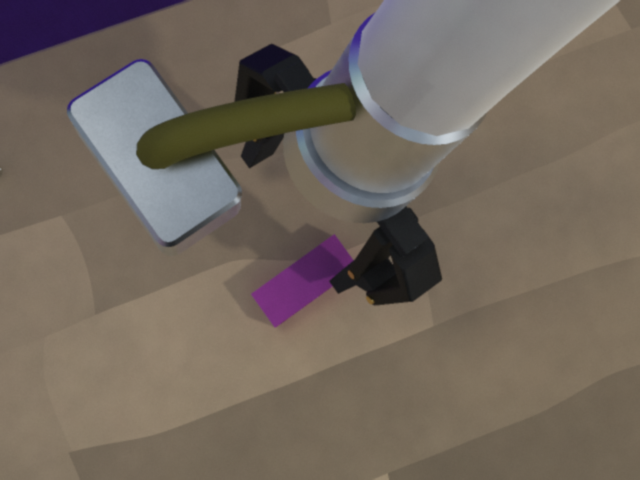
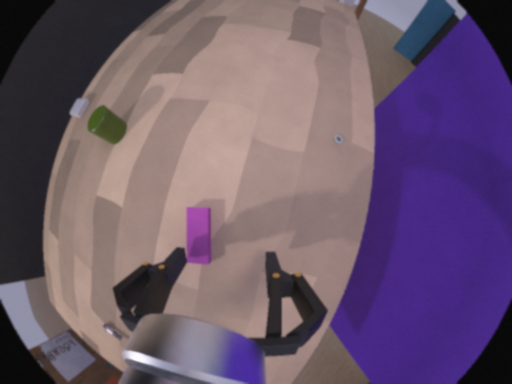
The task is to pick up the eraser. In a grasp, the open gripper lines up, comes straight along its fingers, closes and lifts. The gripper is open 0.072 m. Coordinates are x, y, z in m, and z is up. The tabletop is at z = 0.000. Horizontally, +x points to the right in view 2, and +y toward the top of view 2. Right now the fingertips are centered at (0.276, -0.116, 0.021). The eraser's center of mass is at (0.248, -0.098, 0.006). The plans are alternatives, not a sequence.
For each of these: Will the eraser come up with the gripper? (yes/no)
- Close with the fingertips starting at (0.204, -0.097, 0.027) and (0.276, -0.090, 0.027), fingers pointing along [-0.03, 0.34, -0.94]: no
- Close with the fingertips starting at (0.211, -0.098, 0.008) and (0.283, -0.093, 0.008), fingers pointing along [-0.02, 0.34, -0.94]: yes
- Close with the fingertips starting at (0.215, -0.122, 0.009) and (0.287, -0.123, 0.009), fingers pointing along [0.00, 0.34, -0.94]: yes
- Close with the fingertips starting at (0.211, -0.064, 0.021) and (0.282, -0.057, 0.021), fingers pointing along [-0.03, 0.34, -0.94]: no
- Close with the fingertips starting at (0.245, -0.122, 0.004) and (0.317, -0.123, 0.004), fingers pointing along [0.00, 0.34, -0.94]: no
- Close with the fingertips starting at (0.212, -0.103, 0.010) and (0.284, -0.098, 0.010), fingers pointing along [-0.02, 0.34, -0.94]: yes
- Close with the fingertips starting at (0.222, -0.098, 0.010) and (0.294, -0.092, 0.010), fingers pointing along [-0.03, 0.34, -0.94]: yes
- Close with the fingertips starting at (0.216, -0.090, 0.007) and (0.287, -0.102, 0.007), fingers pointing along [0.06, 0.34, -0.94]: yes
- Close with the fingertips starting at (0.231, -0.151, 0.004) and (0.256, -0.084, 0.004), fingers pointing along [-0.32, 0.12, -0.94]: no
